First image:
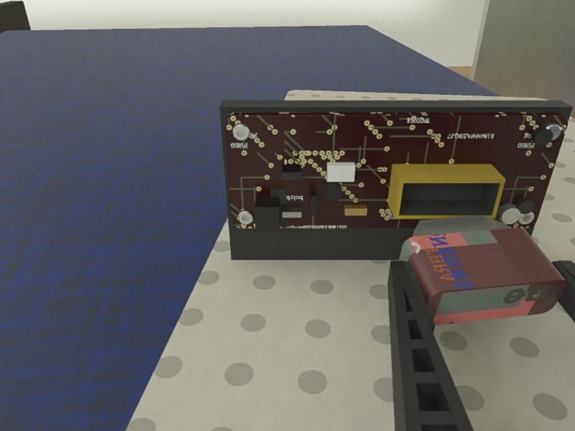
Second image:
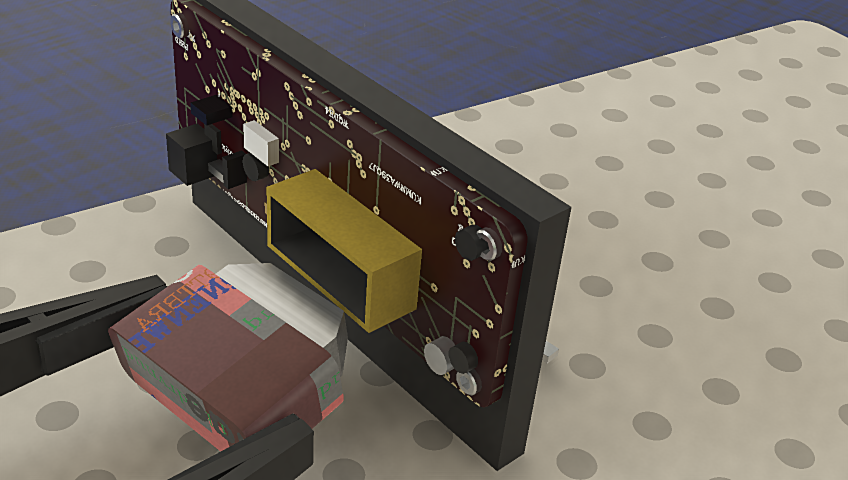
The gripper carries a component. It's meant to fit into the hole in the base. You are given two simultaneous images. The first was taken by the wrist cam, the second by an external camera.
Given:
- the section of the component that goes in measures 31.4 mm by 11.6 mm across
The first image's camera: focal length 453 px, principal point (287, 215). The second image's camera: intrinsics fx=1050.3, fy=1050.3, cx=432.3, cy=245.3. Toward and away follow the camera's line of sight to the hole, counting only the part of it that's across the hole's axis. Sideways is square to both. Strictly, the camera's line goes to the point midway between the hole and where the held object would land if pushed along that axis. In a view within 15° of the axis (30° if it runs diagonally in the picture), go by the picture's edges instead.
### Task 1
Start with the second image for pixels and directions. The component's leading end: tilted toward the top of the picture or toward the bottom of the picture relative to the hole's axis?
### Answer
up
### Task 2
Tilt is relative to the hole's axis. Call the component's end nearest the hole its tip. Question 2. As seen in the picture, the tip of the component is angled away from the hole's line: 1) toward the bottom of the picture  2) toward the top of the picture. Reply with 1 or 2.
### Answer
2
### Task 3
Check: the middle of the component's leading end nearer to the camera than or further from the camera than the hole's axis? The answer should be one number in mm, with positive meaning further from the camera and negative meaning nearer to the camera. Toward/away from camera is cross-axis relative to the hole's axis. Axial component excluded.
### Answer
6.2
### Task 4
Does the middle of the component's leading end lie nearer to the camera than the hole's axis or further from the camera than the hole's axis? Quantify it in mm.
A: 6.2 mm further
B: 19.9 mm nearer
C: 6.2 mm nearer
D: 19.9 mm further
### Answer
A
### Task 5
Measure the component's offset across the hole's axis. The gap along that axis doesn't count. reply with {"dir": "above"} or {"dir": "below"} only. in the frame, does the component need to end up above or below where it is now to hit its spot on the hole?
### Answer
{"dir": "above"}
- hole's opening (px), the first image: (448, 199)
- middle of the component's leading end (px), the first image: (447, 226)
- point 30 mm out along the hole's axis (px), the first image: (481, 249)
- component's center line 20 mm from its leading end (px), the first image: (473, 268)
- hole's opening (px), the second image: (316, 258)
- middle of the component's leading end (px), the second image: (308, 299)
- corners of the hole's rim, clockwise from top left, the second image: (270, 195), (367, 274), (364, 323), (271, 243)
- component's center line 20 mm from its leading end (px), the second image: (235, 358)
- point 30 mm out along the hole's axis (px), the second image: (185, 315)
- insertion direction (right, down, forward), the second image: [0.75, -0.35, 0.57]
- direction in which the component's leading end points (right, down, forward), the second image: [0.66, -0.54, 0.52]
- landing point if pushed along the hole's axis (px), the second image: (317, 295)
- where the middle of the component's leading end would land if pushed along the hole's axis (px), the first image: (445, 223)
